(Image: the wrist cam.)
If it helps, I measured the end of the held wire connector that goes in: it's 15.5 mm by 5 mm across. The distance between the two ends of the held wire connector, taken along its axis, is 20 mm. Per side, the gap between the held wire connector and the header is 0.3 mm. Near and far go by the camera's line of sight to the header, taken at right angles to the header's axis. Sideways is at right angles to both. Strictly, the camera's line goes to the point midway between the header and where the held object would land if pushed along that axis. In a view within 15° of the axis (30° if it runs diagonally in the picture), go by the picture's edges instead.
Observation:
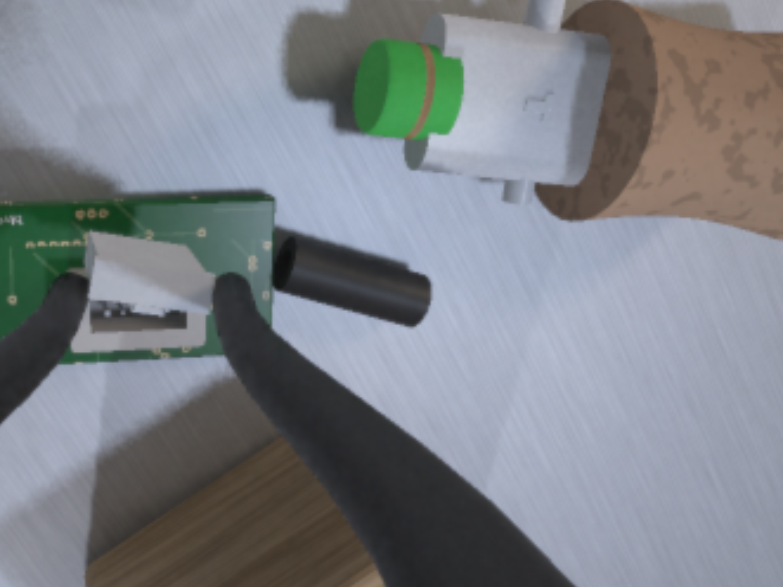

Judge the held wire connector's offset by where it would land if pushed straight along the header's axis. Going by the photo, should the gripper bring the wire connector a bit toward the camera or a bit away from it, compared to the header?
A bit away from the camera, 11.3 mm.
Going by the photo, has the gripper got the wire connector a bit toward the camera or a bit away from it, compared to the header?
A bit toward the camera, 11.3 mm.
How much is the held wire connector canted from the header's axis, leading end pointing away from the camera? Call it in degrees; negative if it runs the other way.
0
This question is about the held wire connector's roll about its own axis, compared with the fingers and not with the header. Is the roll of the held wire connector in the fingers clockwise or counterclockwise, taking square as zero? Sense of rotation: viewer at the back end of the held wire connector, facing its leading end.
Clockwise
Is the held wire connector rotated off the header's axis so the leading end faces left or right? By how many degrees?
0°
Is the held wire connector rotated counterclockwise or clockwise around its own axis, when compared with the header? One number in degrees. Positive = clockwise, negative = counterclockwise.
11
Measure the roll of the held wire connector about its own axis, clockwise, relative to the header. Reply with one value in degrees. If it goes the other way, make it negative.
11
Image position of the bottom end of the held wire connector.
(135, 253)
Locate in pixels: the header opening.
(138, 314)
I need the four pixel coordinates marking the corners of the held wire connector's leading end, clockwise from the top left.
(89, 230), (186, 245), (180, 275), (83, 261)
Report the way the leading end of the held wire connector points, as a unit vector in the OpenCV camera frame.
[-0.16, -0.23, 0.96]
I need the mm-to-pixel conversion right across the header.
6.1
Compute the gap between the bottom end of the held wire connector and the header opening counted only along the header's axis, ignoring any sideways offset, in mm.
5.7
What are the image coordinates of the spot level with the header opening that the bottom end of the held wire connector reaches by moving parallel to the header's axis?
(130, 245)
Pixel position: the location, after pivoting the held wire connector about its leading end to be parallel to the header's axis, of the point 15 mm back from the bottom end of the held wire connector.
(148, 277)
